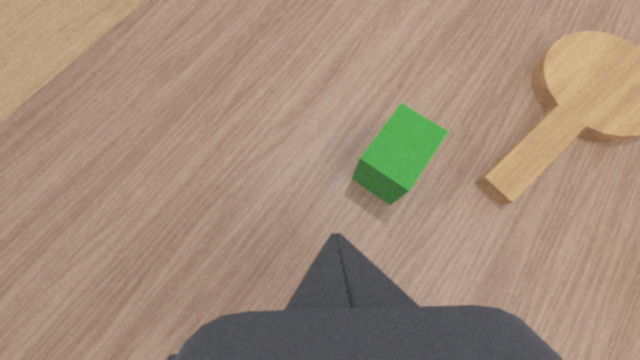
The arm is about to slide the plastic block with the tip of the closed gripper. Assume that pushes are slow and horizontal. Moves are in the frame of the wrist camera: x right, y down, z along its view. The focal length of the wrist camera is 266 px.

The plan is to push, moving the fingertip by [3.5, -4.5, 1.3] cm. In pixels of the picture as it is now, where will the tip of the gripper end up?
[387, 171]

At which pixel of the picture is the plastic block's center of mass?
[394, 157]

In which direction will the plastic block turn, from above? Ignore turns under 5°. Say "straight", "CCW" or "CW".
straight

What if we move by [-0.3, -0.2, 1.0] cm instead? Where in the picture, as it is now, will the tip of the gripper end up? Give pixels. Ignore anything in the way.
[330, 235]

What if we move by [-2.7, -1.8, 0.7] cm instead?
[293, 212]
